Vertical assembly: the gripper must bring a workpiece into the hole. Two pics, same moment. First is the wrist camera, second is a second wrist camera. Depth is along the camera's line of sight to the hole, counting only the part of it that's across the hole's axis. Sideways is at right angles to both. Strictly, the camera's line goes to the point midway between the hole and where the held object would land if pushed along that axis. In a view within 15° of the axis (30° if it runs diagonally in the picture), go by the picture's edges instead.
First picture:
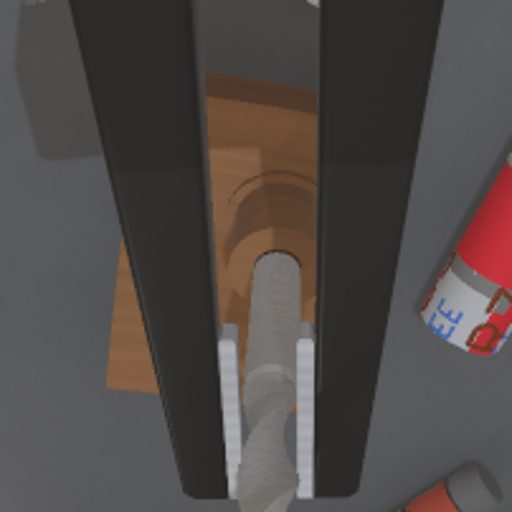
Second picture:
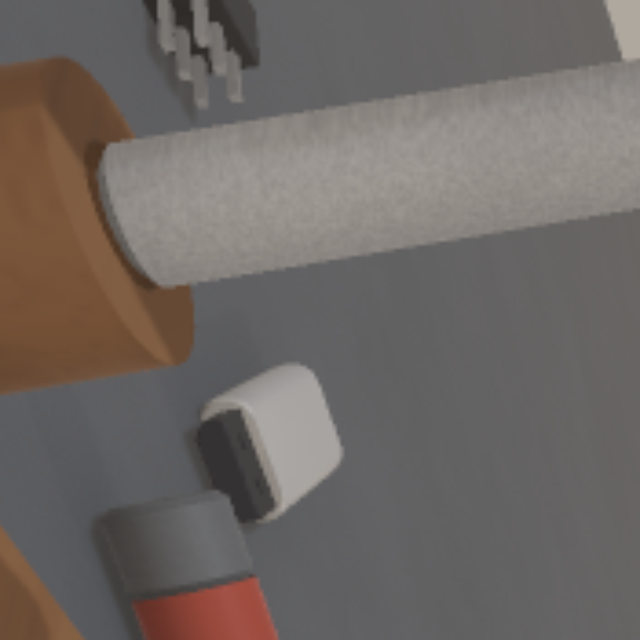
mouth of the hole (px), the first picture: (277, 269)
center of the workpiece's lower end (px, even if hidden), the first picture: (277, 270)
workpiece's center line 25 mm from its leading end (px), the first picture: (274, 333)
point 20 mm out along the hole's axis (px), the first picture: (275, 319)
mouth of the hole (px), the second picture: (123, 216)
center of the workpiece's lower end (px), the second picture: (127, 218)
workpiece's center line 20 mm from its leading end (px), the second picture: (443, 166)
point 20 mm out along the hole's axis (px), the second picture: (440, 165)
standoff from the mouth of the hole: 0.2 mm
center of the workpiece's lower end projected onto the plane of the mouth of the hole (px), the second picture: (124, 219)
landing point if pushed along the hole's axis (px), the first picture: (277, 270)

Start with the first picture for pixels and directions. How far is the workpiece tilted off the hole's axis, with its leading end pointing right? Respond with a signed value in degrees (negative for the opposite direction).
0

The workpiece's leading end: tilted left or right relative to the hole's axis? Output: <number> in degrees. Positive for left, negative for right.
0

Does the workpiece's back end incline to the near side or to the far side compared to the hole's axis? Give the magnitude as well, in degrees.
0 degrees

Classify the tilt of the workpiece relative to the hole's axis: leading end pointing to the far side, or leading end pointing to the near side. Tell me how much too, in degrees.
0 degrees
